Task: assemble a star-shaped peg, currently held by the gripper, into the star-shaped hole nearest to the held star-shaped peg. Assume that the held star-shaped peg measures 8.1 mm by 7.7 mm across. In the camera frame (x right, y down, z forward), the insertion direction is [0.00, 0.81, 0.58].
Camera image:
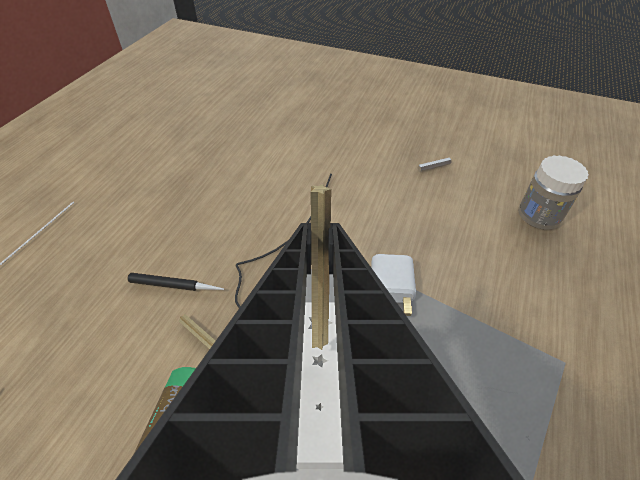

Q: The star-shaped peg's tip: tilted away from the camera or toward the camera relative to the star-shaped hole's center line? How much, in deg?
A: Toward, 3 deg
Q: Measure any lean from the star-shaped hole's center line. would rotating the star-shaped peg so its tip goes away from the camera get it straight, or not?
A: yes
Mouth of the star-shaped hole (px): x=319, y=360
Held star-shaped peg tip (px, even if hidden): x=319, y=344
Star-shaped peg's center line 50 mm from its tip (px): x=319, y=259
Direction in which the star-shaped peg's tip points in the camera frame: [0.00, 0.84, 0.54]
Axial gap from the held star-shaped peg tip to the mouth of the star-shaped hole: 11.8 mm
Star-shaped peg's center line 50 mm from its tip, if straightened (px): x=319, y=262
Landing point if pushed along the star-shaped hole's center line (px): x=319, y=360
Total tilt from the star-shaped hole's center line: 3 deg
